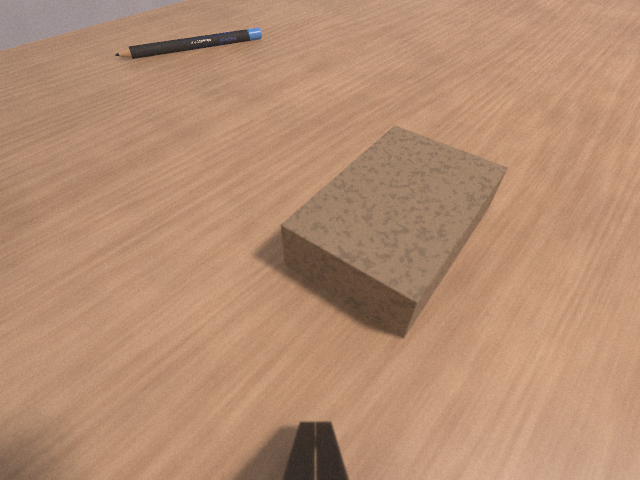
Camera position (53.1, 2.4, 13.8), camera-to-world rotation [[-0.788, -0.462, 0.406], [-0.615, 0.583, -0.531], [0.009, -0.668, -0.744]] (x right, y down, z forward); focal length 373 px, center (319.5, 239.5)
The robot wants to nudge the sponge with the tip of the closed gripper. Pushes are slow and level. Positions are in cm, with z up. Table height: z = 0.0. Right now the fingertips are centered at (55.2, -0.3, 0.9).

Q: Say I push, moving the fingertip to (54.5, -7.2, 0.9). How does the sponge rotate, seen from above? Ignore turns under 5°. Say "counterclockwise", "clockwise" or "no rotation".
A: counterclockwise

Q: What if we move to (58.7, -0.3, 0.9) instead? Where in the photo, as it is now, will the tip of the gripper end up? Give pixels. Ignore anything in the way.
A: (240, 364)

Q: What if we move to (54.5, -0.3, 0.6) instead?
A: (333, 446)
